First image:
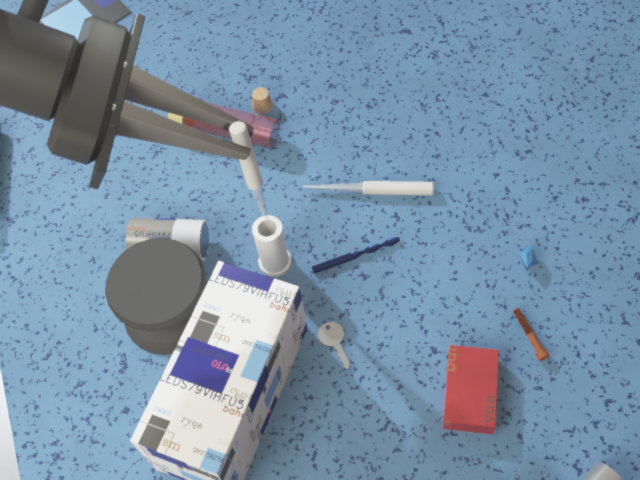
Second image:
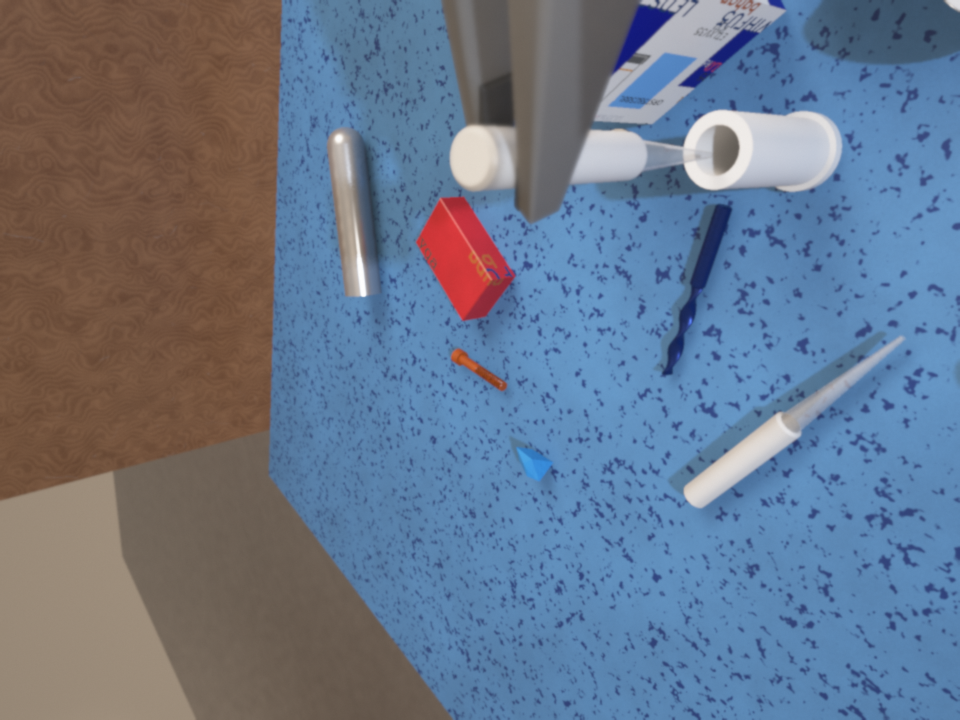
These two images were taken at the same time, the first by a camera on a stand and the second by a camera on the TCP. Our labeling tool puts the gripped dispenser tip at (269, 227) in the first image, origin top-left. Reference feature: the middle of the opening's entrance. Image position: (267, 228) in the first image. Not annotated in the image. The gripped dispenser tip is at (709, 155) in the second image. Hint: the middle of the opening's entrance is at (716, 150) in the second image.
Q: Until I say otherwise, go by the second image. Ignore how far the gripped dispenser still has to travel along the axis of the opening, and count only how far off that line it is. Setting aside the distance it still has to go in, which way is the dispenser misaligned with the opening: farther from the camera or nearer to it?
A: Farther

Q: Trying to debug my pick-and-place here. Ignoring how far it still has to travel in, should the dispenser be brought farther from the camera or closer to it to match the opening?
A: Closer

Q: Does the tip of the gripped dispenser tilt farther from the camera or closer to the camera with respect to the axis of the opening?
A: Farther

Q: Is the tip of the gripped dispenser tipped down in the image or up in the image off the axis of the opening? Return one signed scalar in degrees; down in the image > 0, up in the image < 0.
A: -1

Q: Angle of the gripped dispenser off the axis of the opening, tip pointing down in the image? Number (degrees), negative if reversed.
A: -1
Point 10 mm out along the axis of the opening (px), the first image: (265, 221)
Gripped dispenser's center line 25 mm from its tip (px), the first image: (262, 207)
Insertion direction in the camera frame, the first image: [0.07, 0.49, 0.87]
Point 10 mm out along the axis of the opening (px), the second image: (698, 150)
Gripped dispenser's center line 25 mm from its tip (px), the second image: (673, 155)
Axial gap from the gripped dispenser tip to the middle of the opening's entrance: 1 mm
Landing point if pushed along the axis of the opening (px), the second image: (712, 155)
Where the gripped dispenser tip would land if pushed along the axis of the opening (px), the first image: (269, 228)
